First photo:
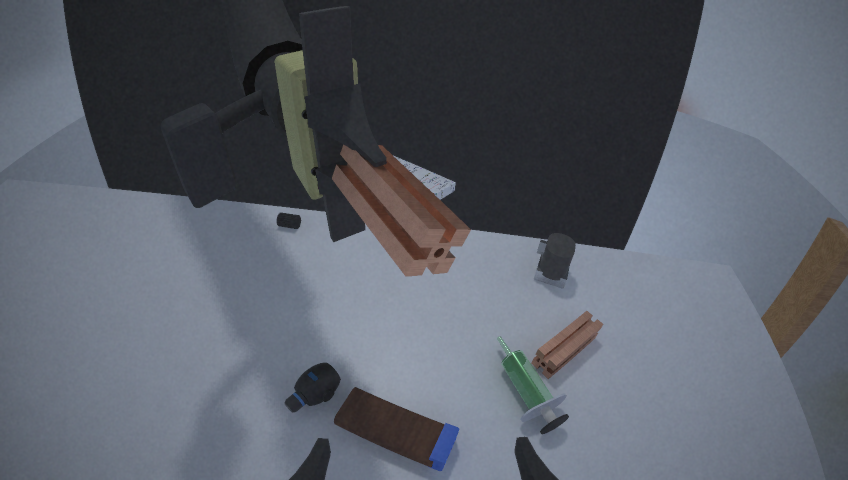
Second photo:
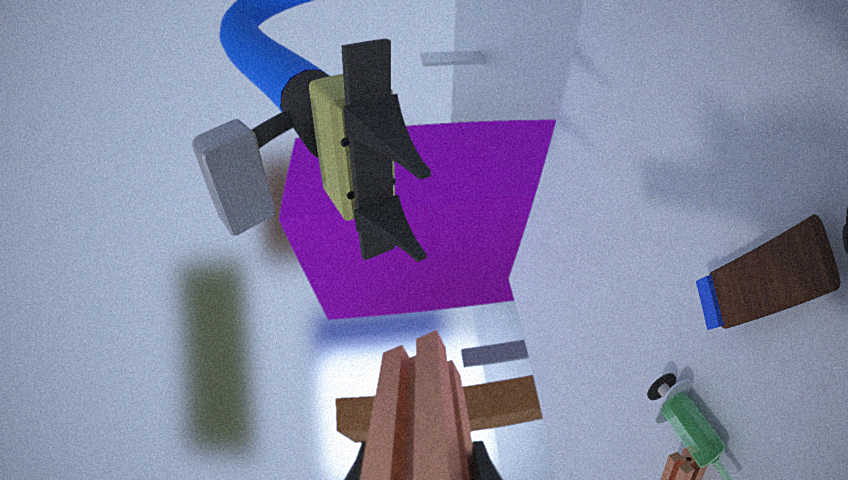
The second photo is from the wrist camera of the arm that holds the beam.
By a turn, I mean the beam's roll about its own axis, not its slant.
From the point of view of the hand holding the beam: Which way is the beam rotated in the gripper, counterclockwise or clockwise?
counterclockwise
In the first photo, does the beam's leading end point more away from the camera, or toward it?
toward
